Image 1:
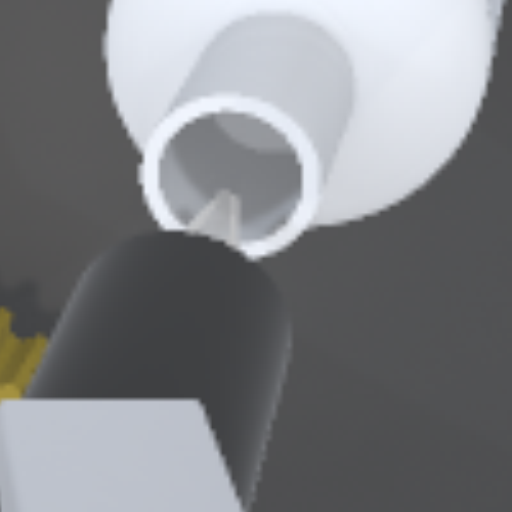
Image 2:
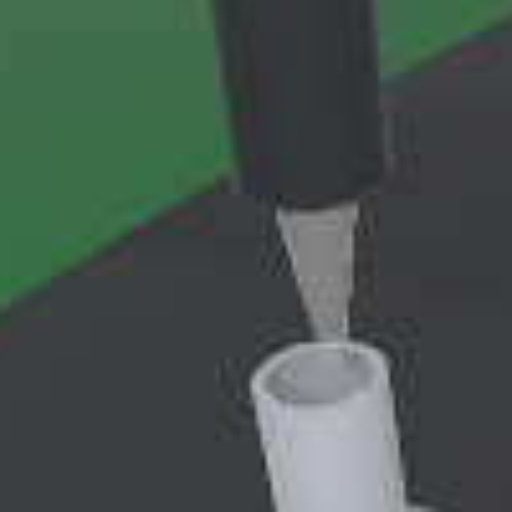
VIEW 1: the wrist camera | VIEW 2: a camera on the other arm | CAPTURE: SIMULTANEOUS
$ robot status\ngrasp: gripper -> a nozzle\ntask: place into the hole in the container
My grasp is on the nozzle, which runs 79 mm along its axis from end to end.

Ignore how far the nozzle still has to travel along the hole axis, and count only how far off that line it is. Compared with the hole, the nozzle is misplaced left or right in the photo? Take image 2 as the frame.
Right
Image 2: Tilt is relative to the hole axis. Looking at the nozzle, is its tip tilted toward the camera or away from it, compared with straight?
toward
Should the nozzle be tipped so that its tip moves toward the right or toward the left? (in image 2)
Its tip should move toward the right.
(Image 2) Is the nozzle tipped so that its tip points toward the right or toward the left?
Its tip points toward the left.
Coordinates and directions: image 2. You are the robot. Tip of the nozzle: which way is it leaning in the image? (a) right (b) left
b
